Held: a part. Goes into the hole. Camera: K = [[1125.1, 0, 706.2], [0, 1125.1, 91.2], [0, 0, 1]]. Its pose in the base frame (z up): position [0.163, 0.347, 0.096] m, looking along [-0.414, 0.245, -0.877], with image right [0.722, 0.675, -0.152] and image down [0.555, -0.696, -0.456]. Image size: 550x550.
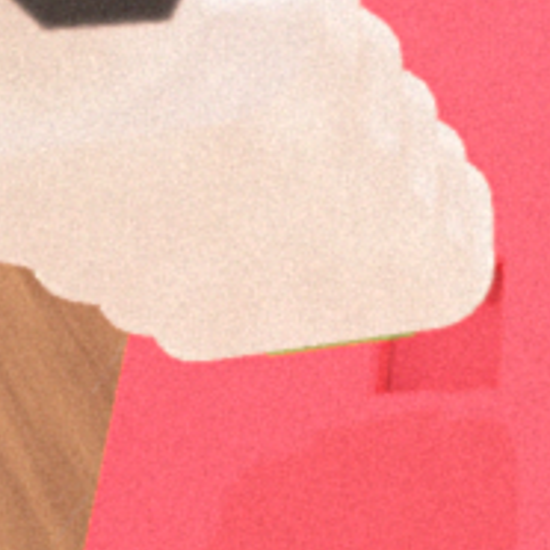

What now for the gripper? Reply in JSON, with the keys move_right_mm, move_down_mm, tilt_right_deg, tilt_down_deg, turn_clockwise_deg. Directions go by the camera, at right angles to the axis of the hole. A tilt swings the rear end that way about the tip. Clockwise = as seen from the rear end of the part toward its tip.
{"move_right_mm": -0.2, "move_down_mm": -2.2, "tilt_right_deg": -4, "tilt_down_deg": 0, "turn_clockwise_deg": 5}
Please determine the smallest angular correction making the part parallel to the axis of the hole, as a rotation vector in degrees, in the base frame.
[3, -3, 0]
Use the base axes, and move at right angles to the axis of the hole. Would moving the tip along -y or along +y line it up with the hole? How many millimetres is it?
+y, 1.5 mm
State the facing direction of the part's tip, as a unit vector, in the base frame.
[-0.05, -0.06, -1.00]
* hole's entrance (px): (438, 325)
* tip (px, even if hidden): (347, 277)
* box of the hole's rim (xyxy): [372, 261, 501, 392]
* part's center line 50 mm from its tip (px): (88, 44)
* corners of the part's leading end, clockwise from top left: (284, 224), (414, 205), (414, 334), (276, 353)
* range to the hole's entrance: 15.3 cm
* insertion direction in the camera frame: [0.15, 0.46, 0.88]
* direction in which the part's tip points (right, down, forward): [0.07, 0.47, 0.88]
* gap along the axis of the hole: 26.9 mm
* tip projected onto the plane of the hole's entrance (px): (437, 342)
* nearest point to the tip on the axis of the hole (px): (349, 258)
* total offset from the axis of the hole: 2.2 mm
